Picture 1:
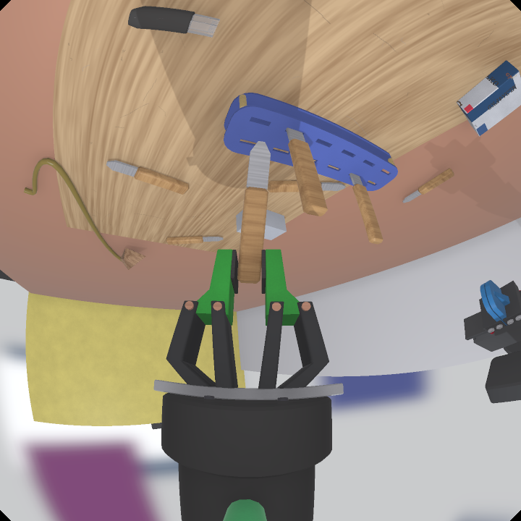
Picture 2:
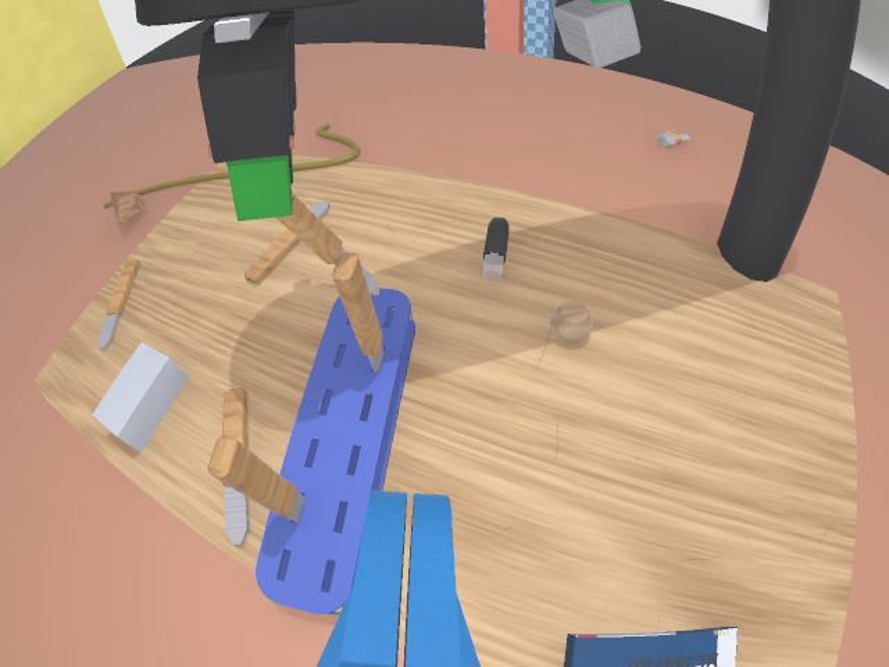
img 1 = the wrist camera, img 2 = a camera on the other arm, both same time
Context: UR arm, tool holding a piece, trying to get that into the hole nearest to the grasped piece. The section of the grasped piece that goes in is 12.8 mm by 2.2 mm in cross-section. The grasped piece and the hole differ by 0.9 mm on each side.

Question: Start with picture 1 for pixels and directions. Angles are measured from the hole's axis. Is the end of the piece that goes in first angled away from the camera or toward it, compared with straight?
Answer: toward
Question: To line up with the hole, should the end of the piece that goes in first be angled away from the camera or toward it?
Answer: away
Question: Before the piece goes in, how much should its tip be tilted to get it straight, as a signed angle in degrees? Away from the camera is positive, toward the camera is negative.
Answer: +25.7°
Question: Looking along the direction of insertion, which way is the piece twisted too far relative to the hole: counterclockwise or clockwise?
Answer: counterclockwise
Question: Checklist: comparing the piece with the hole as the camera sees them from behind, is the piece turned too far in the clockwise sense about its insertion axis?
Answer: No
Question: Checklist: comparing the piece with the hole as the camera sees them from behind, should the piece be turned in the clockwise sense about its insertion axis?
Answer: Yes
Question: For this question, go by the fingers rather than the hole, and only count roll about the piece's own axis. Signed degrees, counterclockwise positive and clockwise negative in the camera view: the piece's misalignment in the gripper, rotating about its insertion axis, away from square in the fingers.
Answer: -11.0°
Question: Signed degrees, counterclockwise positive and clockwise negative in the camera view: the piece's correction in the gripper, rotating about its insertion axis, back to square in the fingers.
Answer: 11.0°
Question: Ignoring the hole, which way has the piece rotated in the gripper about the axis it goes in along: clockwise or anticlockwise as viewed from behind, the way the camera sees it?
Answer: clockwise
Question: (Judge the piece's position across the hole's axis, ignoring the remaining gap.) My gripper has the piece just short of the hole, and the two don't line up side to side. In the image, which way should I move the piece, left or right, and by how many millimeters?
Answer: Right, 1.3 mm
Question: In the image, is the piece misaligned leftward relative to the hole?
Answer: Yes
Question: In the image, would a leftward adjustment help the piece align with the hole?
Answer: No
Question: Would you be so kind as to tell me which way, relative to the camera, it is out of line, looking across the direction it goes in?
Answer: Away from the camera
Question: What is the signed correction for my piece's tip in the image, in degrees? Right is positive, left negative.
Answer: -12.6°
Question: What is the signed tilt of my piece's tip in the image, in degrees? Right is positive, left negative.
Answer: 12.6°
